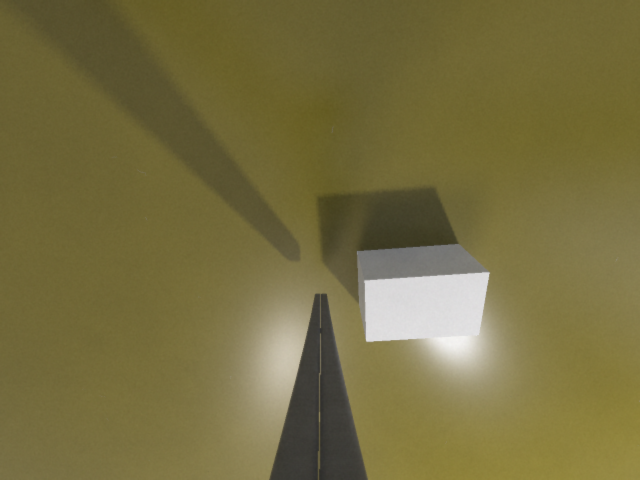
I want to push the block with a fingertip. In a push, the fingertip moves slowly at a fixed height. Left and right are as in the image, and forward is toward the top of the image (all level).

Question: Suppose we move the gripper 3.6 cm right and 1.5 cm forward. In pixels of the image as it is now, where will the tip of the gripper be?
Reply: (393, 275)

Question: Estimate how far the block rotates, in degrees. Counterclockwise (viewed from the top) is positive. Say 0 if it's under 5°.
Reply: -17

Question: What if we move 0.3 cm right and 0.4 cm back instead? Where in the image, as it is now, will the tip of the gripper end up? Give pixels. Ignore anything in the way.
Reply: (326, 307)

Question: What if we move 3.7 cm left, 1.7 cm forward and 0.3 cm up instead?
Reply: (243, 275)

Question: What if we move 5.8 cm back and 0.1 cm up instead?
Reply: (320, 382)

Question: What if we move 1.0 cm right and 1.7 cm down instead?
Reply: (339, 283)

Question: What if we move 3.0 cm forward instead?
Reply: (320, 247)

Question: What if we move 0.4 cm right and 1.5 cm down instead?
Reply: (327, 284)
